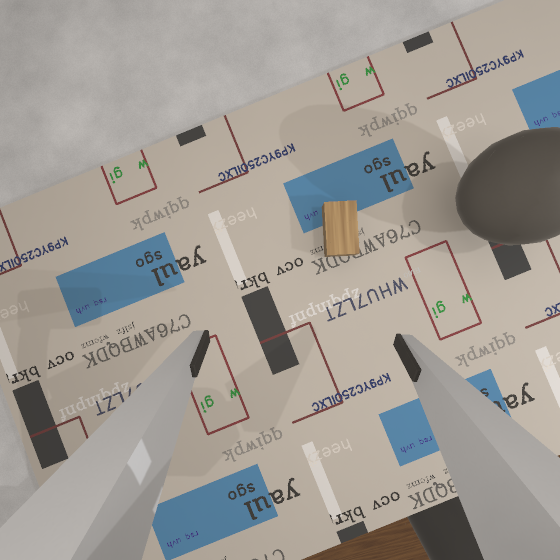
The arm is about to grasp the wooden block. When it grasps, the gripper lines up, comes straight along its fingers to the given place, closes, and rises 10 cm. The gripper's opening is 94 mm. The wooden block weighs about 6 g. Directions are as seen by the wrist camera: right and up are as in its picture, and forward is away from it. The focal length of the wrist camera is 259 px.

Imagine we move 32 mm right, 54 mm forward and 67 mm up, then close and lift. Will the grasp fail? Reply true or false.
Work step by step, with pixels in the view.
Open fingertips: (274, 225) and (406, 227)
Their height above the table: 8 mm
Way in: clear.
The fingers overlap it by 6 mm from their tips.
Width at the pads: 22 mm
Once gripped, the pads press on it head-on.
Weight: about 6 g
Center of mass: (340, 229)
The pads can hold that.
Answer: false

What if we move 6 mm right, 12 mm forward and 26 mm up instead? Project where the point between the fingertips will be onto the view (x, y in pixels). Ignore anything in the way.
(310, 285)

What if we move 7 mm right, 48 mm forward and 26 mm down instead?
(306, 359)

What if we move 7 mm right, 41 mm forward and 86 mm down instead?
(307, 452)

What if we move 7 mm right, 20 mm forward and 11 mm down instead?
(310, 348)
